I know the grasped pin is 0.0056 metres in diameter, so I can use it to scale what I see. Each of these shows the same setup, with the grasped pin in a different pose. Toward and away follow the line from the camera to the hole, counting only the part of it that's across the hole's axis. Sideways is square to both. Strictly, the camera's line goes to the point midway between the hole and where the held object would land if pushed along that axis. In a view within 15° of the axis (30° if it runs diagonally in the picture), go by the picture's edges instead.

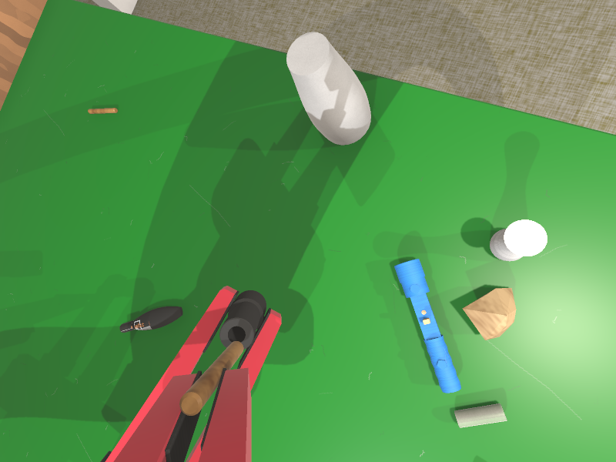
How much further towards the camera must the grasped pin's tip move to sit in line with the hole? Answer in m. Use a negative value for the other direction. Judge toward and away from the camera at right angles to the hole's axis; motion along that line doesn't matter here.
0.0035
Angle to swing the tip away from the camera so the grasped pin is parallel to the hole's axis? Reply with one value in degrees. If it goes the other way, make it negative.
-5
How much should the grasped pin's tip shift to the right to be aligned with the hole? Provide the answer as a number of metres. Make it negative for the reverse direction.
-0.0021
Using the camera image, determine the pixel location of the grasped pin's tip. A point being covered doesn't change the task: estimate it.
(236, 347)

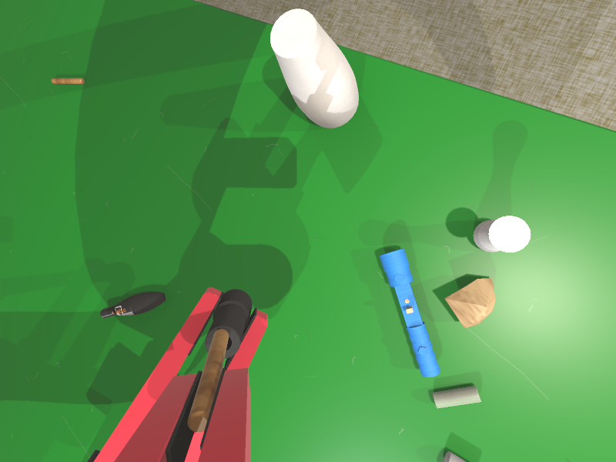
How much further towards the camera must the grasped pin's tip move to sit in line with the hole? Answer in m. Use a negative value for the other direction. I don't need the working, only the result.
-0.0034
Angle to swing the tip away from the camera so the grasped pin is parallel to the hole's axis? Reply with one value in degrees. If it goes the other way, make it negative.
-1
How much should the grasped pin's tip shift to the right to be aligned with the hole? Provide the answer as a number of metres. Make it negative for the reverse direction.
0.0014
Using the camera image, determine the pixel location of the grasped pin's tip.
(221, 335)

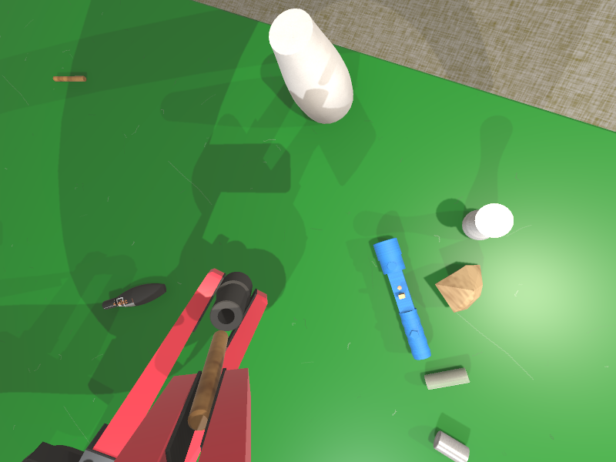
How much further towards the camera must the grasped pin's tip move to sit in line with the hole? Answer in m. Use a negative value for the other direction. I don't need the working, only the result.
0.0030
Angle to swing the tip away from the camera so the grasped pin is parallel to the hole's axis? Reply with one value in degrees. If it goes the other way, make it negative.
-2
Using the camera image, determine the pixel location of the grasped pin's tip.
(220, 336)

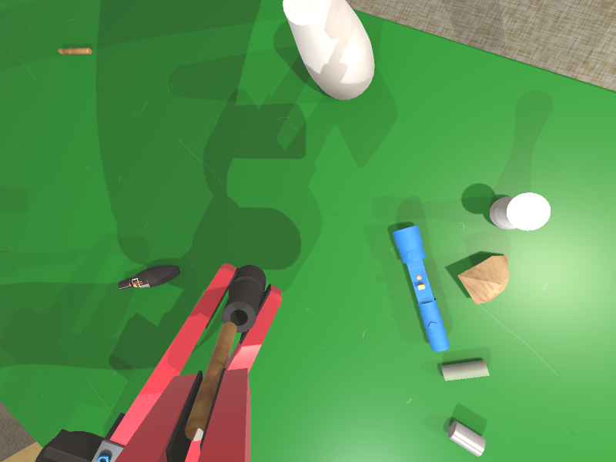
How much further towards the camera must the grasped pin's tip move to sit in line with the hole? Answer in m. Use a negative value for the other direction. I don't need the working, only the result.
0.0018
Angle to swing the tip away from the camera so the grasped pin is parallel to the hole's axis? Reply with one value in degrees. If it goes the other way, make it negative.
2
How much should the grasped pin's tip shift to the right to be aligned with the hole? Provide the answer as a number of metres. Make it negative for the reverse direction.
0.0023
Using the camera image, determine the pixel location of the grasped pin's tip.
(229, 327)

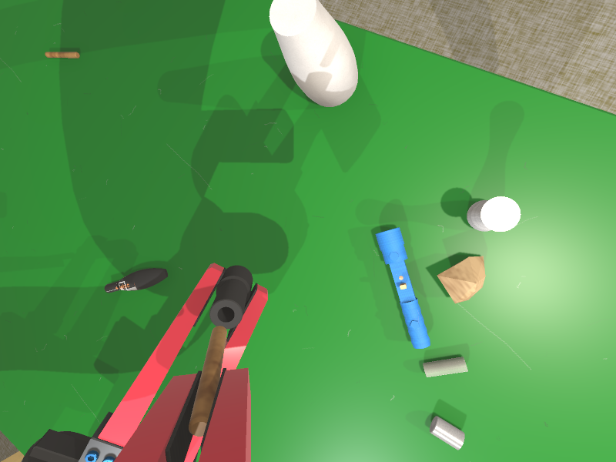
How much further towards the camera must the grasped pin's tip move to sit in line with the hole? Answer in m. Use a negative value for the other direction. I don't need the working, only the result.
0.0014
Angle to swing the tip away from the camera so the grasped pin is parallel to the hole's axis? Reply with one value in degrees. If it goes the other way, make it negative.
-2
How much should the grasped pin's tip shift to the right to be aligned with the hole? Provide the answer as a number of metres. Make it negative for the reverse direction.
0.0004
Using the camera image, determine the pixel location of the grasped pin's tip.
(219, 331)

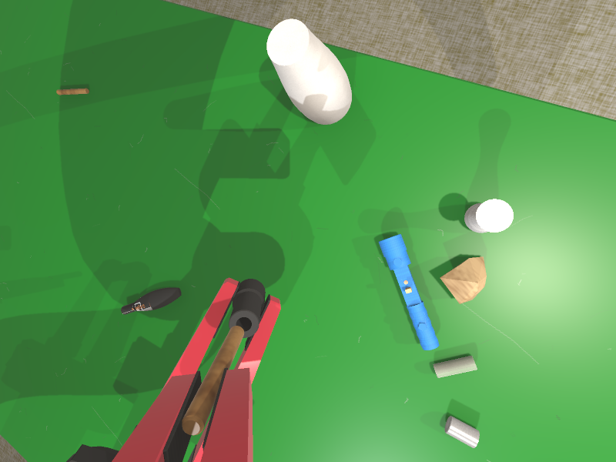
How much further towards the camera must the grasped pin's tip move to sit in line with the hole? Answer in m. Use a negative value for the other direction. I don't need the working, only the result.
-0.0067
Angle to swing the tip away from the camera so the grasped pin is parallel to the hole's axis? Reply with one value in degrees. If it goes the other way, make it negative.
3
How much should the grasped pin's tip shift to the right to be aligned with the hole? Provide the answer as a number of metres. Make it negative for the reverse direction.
0.0019
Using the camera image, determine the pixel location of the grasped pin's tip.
(237, 331)

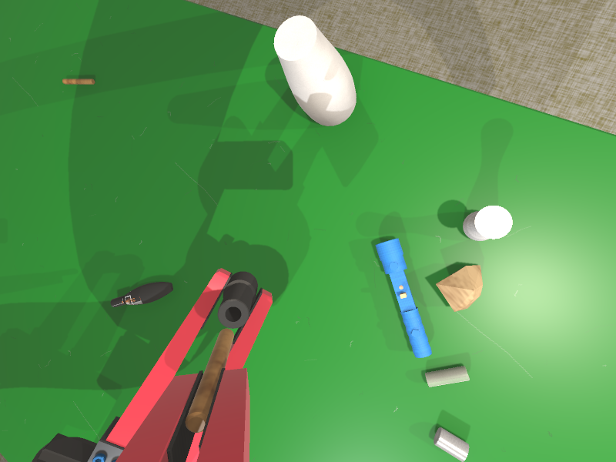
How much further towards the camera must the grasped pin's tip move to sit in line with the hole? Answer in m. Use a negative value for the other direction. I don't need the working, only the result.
0.0006
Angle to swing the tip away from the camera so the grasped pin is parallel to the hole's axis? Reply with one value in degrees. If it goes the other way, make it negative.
0
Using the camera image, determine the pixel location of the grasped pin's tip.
(226, 334)

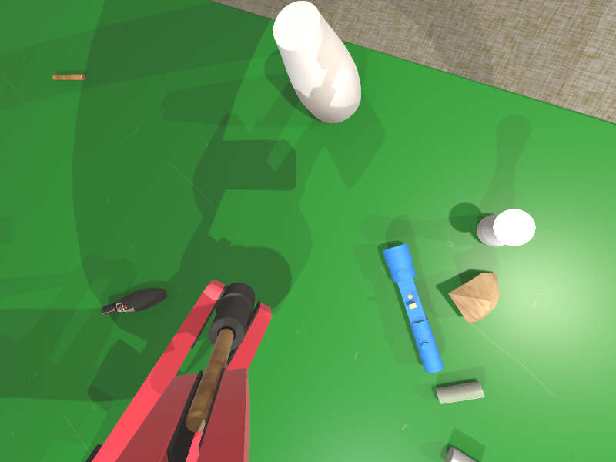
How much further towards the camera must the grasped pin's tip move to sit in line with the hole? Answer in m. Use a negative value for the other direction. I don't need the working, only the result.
0.0000
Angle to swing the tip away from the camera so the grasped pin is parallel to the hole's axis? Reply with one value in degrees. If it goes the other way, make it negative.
0
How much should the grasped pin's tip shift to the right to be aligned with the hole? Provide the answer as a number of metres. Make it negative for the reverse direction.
0.0000
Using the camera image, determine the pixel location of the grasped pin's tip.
(226, 334)
